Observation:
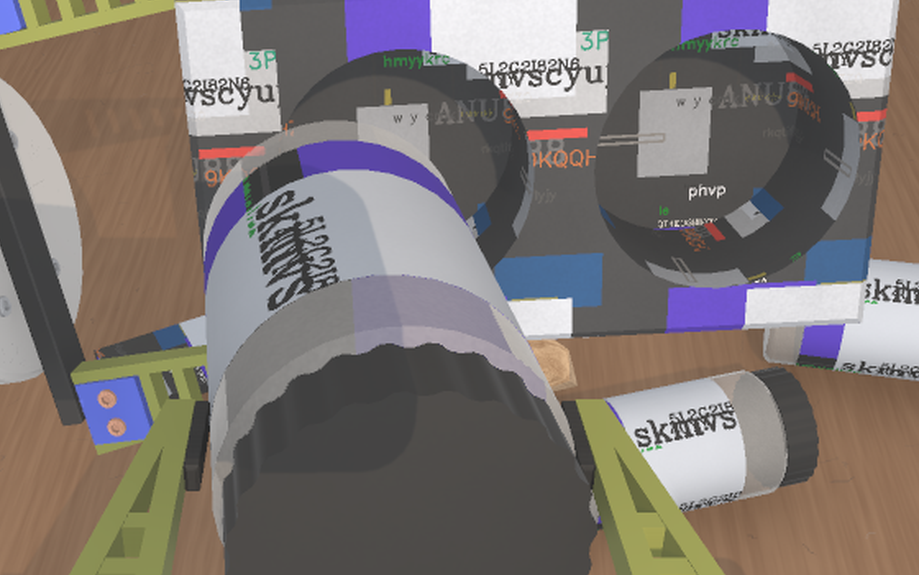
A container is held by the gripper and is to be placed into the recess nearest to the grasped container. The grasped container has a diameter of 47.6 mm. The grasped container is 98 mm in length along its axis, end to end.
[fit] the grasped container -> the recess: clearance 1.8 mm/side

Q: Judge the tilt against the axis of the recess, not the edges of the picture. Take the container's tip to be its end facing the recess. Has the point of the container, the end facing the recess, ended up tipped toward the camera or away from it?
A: Toward the camera

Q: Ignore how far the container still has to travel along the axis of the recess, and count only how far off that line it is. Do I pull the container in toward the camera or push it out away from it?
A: Pull it in toward the camera, 5.9 mm.

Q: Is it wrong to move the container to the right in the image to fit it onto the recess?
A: No

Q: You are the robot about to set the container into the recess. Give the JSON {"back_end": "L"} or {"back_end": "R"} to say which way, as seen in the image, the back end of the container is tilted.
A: {"back_end": "R"}
